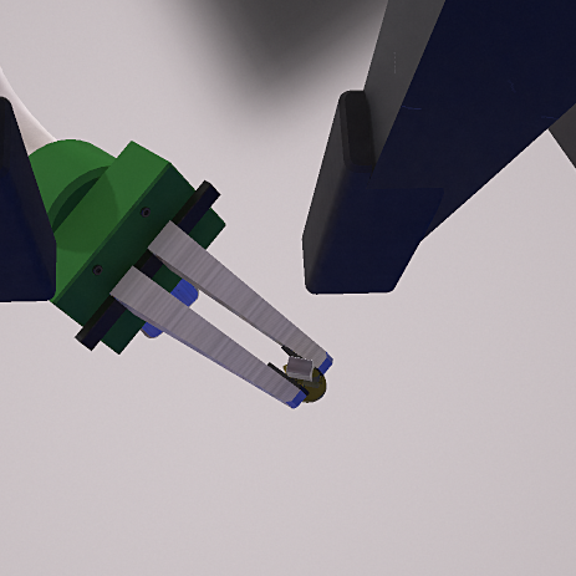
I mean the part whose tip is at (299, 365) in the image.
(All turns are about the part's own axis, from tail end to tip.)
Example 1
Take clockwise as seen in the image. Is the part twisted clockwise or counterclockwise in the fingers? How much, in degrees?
27° counterclockwise
